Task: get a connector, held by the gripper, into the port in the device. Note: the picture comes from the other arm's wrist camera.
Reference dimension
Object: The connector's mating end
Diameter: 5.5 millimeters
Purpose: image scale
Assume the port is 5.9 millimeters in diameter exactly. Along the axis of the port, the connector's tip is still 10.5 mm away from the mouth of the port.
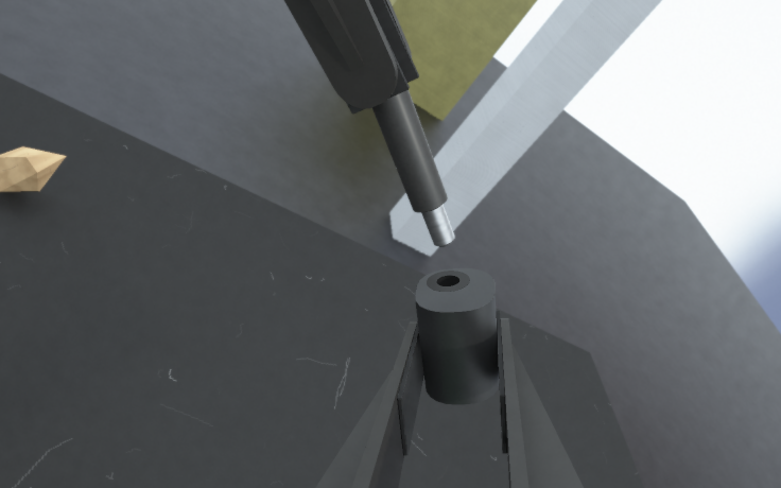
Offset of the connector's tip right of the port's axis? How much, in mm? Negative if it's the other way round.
0.1
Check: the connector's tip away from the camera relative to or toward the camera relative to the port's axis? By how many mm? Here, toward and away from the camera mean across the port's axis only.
away, 0.2 mm
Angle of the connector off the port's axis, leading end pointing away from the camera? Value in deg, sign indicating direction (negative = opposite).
0
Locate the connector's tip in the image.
(445, 243)
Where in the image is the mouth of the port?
(448, 281)
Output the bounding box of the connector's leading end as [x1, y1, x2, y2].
[438, 239, 452, 247]
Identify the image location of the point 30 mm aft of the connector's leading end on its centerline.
(401, 127)
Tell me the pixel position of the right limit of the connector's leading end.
(452, 240)
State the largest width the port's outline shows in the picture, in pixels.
23 px
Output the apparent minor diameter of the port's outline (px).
11 px
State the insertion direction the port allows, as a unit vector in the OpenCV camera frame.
[0.07, 0.87, 0.49]
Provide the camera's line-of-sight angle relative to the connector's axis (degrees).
66°
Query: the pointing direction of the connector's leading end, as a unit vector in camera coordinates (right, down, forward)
[0.32, 0.82, 0.47]
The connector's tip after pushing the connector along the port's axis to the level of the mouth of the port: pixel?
(448, 280)
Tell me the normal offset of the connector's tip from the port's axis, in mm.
0.2 mm
